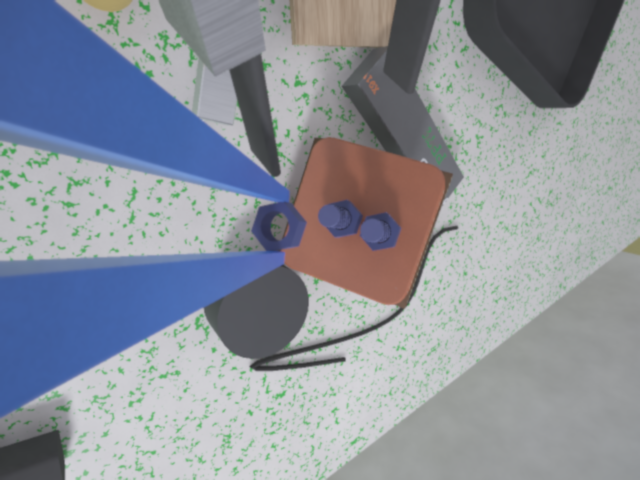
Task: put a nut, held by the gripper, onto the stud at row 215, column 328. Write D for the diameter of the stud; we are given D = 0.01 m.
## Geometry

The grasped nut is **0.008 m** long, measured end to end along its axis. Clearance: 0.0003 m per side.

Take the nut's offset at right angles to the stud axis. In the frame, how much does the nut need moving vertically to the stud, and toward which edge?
7.1 mm, toward the top edge
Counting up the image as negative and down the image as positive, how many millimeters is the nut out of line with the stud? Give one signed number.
+7.1 mm
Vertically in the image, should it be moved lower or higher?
Higher
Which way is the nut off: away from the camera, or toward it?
away
